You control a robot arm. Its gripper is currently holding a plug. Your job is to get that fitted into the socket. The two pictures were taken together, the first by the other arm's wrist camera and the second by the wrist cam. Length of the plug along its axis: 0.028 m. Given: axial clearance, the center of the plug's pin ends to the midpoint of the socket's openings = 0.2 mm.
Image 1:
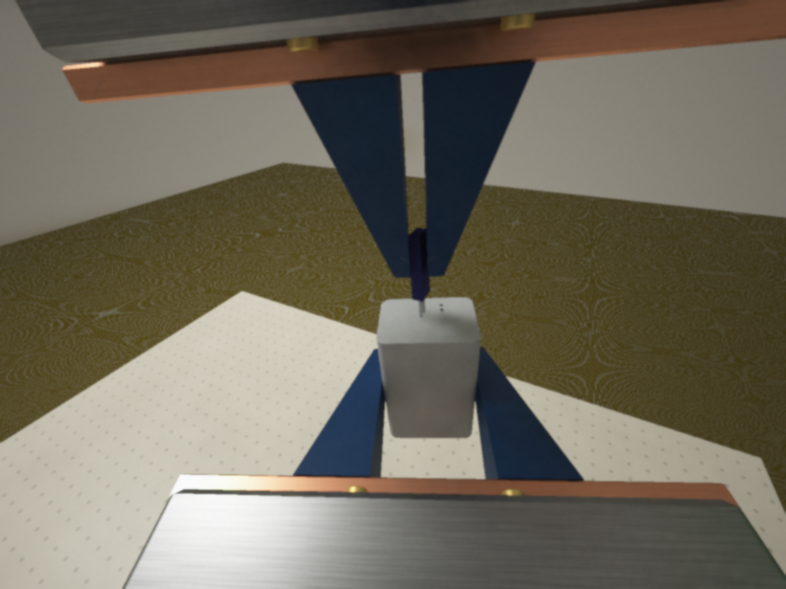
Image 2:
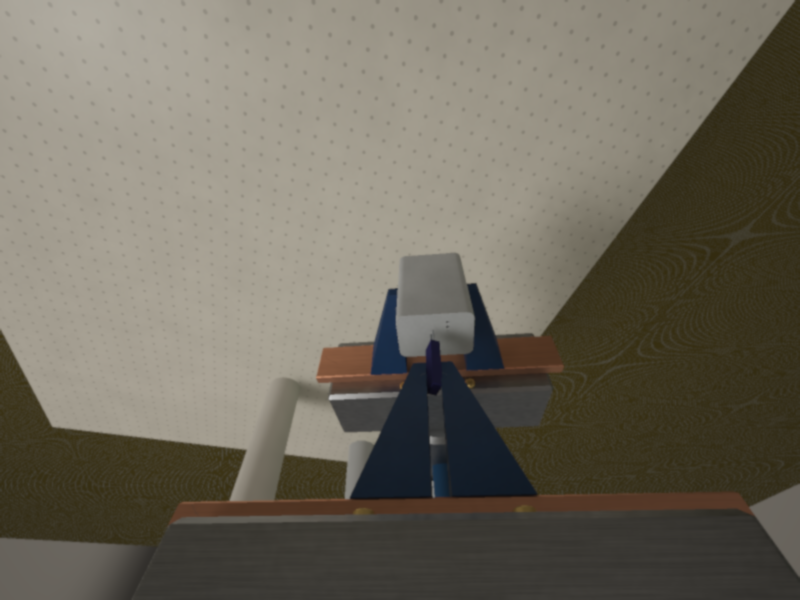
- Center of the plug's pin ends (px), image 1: (422, 314)
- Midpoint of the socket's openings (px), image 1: (441, 307)
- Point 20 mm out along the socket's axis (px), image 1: (442, 252)
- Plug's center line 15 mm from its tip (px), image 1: (420, 273)
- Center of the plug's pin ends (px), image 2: (431, 332)
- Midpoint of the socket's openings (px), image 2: (447, 324)
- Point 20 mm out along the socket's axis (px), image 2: (452, 362)
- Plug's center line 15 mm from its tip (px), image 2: (433, 360)
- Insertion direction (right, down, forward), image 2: [0.02, -0.61, 0.80]
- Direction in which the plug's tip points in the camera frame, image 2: [0.03, -0.60, 0.80]
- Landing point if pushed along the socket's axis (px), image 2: (431, 332)
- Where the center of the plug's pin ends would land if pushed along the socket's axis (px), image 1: (422, 314)
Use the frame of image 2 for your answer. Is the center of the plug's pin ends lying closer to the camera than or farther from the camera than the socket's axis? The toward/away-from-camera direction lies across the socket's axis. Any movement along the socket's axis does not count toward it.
Farther
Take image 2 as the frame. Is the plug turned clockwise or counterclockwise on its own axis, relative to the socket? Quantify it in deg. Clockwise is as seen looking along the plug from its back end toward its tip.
Can't tell exactly from this view: somewhere between 37 degrees clockwise and 2 degrees clockwise. I'd look again from closer, or from another side.
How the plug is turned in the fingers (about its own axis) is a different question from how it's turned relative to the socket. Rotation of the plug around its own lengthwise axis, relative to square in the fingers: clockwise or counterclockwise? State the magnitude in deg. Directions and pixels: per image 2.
Can't tell exactly from this view: probably between 31 degrees clockwise and 4 degrees counterclockwise. I'd look again from closer, or from another side.
